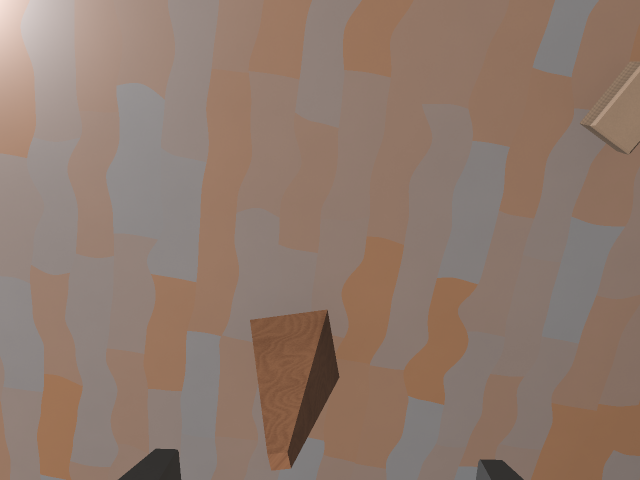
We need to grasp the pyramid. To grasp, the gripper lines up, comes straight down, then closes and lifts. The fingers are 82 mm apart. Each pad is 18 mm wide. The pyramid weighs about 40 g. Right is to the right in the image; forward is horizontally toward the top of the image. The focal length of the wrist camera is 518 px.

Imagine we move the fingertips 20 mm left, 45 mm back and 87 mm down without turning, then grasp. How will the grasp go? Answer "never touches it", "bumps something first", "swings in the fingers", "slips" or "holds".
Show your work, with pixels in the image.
Open fingertips: (200, 409) and (375, 414)
Their height above the table: 54 mm
Way in: clear.
The fingers overlap it by 33 mm from their tips.
Width at the pads: 24 mm
Once gripped, the pads press on it about 10° from head-on.
Weight: about 40 g
Center of mass: (291, 375), 1 mm horizontally from the middle of where it's gripped
The pads can hold that.
Answer: holds

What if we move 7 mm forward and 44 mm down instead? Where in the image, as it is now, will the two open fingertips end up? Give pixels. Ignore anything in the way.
(213, 365) and (445, 372)

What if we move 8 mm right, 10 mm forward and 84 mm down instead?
(252, 306) and (445, 311)
